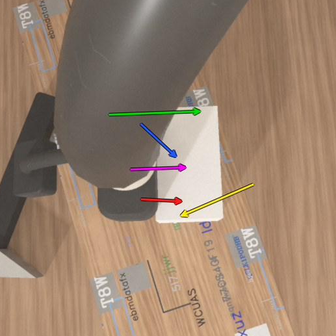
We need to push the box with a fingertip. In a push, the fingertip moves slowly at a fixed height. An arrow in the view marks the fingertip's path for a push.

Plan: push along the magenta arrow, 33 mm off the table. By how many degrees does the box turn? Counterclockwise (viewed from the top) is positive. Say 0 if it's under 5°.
0

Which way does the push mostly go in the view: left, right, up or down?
right

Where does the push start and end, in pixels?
From (130, 169) to (184, 167)
